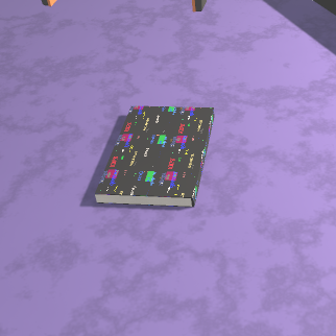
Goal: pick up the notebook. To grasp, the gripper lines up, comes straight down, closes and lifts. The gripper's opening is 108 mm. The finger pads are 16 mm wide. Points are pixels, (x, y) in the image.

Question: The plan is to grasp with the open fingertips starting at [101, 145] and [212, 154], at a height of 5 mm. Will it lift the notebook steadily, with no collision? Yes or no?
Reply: Yes
